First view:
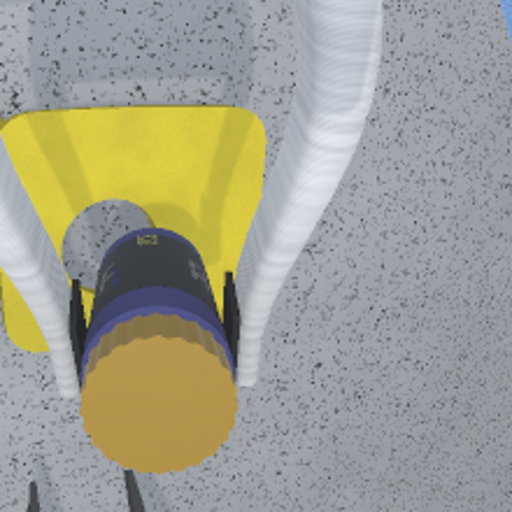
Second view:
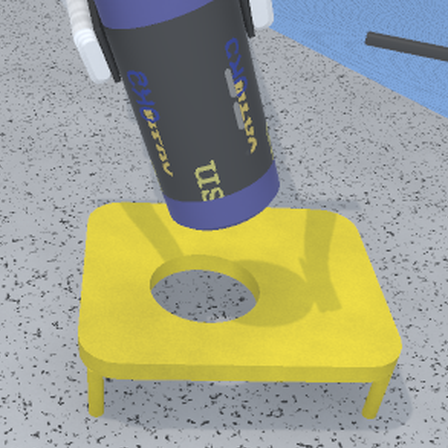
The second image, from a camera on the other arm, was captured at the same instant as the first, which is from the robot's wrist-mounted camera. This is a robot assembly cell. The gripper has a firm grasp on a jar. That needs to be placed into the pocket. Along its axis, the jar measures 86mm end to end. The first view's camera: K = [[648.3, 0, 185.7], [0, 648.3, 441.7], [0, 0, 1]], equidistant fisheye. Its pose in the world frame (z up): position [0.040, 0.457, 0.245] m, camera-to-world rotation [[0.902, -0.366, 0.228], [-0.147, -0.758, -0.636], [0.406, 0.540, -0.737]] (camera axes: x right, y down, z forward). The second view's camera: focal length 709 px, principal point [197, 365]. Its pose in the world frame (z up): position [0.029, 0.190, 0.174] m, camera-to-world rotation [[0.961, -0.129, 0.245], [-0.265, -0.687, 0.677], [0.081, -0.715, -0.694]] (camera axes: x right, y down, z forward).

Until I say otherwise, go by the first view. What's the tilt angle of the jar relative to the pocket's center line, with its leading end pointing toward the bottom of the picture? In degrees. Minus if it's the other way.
+3
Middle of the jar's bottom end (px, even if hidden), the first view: [152, 277]
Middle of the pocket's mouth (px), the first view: [110, 248]
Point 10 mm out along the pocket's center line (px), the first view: [119, 256]
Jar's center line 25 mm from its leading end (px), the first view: [153, 304]
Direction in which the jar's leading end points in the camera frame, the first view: [-0.06, -0.54, 0.84]
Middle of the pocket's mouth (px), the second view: [204, 286]
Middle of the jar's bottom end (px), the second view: [225, 201]
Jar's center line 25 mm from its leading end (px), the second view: [203, 125]
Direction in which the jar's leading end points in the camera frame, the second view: [0.27, 0.71, 0.65]
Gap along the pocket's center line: 33.2 mm
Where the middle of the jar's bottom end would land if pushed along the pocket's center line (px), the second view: [214, 287]
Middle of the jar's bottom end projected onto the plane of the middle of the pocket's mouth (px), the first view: [119, 247]
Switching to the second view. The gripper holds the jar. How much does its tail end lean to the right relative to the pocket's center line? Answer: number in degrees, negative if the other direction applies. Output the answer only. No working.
-21
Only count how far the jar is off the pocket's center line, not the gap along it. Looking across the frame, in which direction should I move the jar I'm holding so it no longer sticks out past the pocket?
To the left.
